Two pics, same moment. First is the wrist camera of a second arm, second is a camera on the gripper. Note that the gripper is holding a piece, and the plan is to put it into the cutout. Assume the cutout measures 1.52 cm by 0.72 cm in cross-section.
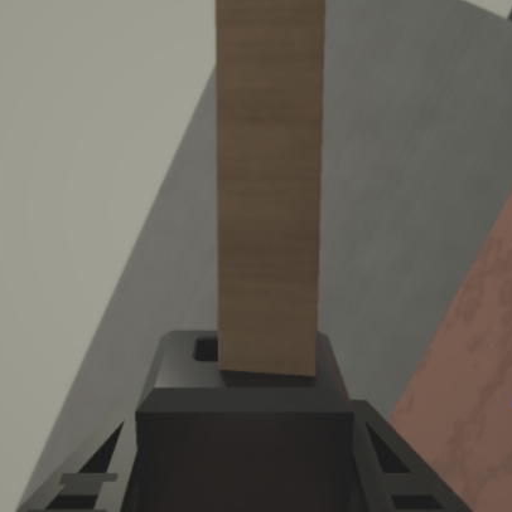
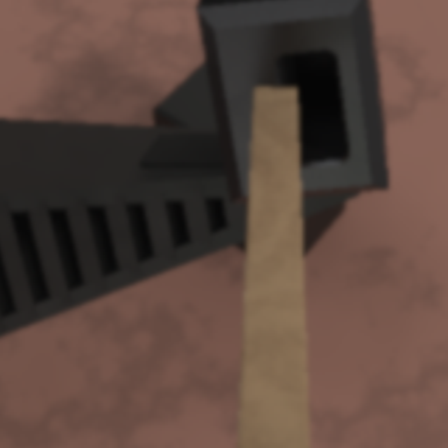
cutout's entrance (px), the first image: [247, 348]
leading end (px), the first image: [268, 363]
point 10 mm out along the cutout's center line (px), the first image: [247, 285]
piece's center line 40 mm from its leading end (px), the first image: [270, 68]
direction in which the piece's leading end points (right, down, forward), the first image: [0.00, 0.99, 0.16]
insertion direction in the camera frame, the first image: [0.00, 0.98, 0.22]
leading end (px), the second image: [275, 135]
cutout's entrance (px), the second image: [312, 110]
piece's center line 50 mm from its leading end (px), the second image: [273, 404]
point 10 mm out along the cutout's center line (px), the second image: [310, 148]
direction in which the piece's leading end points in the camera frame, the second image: [0.01, -0.39, 0.92]
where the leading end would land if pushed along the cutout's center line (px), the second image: [275, 134]
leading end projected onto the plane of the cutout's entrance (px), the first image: [268, 365]
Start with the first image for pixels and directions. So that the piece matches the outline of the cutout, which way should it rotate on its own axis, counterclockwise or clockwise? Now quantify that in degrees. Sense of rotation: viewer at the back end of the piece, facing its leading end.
counterclockwise, 8°
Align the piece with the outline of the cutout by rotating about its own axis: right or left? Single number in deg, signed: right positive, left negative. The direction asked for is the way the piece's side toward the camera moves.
+8
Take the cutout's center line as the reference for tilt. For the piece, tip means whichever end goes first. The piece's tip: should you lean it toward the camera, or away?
away
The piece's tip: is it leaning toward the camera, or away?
toward
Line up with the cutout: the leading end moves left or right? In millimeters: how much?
left, 3.0 mm
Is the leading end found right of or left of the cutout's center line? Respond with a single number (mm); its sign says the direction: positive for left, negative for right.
-3.0
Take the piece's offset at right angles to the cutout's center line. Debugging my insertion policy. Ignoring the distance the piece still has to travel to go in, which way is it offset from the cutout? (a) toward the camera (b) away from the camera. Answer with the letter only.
a
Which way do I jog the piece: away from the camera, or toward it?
away
